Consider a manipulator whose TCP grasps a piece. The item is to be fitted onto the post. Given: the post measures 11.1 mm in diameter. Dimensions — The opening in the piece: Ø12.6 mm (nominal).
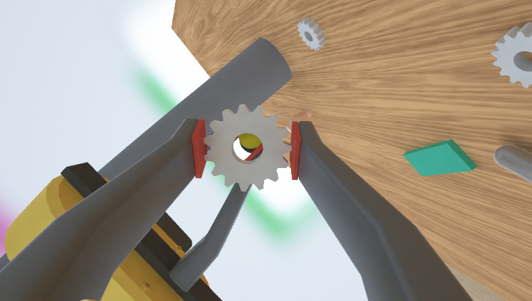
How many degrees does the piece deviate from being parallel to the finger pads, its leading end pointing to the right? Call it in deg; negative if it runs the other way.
1
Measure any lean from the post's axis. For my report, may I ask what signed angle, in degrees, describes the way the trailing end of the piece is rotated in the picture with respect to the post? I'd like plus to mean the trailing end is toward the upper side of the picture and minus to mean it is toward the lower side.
-8°
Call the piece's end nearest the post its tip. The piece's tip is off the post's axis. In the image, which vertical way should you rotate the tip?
Down
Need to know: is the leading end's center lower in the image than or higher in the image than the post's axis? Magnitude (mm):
4.4 mm lower
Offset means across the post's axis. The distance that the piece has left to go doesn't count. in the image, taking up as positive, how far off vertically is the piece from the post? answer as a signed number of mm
-4.4 mm
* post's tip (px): (250, 136)
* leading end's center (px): (248, 146)
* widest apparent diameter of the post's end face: 25 px
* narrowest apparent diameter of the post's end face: 24 px
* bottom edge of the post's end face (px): (250, 148)
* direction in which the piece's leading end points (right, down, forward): [0.01, -0.16, 0.99]
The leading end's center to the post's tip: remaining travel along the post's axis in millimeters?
Unclear when looking along the axis: roughly 0 to 14 mm. A look from the side would help.
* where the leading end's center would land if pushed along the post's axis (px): (249, 146)
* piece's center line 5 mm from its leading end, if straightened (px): (247, 146)
